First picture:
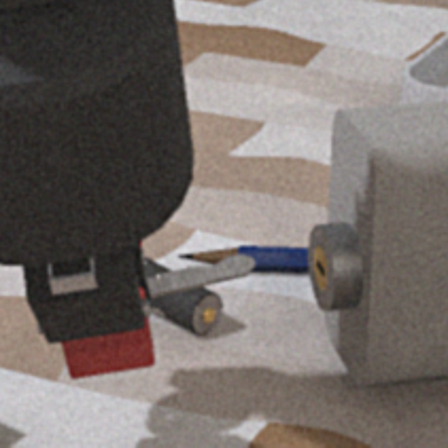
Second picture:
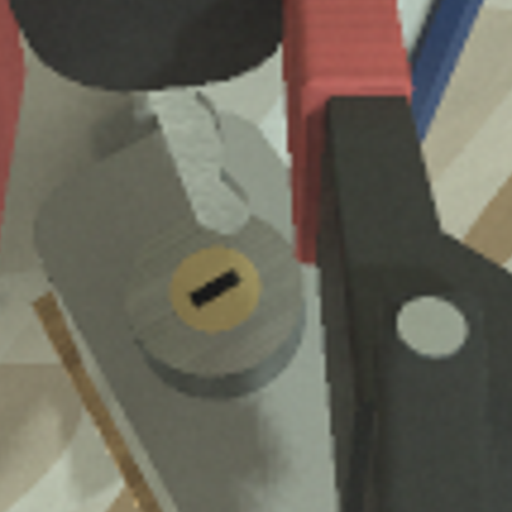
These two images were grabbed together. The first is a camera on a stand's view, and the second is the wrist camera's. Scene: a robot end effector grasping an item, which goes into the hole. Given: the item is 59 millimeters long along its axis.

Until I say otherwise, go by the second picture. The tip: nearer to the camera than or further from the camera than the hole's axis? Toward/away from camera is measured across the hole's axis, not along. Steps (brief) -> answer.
The second picture: tip at (229, 227), hole at (215, 288)
The first picture: tip at (253, 262), hole at (320, 268)
Let g be the gap along the axis, d the offset away from the second picture's camera, and s the offset to the right in the second picture
s ≈ 3.3 mm
In the second picture it looks 7.2 mm out along the axis: 0.43 g + 0.9 d - 0.02 s = 7.2
In the first picture it looks 19.5 mm out along the axis: 0.96 g + 0.22 d + 0.18 s = 19.5
Solving: g = 20.0 mm, d = -1.5 mm
Answer: Nearer
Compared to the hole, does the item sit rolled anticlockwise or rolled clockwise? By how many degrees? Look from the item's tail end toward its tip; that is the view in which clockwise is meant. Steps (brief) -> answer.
Across its tip, its midline runs from (222, 227) to (237, 226)
Matched to the hole, that would run from (223, 231) to (236, 222)
So it's rolled about 30° clockwise
Answer: Clockwise, 30°
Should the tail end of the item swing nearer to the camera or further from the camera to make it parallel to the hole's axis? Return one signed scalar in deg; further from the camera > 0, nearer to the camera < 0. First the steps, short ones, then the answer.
If it were straight, the item would be seen about 28° from end-on
It's seen about 32° from end-on
Its tail end leans 32 - 28 = 4° further from the camera, so its tip points nearer to the camera
Answer: -4
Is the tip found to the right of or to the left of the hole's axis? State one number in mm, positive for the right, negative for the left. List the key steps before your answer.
Tip at (229, 227), hole at (215, 288)
Gap along the axis ≈ 20.0 mm
Pushed straight in, it lands at (239, 293)
Its miss has a component of 23.6 px to the right
Scale that way ≈ 7.08 px/mm
Offset = 23.6 / 7.08 = 3.3 mm
Answer: 3.3
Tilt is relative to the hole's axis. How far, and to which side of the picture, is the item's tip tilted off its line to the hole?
6° to the right
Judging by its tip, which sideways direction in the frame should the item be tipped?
Left
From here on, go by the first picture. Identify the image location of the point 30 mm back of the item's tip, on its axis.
(155, 284)
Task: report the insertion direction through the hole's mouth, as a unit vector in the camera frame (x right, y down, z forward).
[0.96, -0.03, 0.27]
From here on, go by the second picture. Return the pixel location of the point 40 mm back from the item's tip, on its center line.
(162, 35)
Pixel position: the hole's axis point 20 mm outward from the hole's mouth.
(202, 221)
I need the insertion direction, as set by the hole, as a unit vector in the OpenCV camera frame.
[0.04, 0.62, 0.78]
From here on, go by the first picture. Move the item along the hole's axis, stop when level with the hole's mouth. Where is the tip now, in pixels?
(318, 256)
